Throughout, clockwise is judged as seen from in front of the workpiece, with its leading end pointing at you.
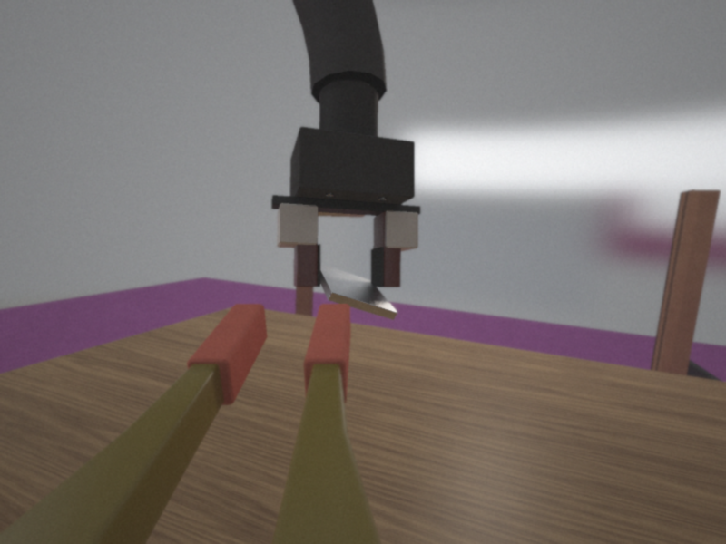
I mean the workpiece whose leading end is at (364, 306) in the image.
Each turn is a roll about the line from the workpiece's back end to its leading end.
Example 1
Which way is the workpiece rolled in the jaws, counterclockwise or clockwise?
clockwise
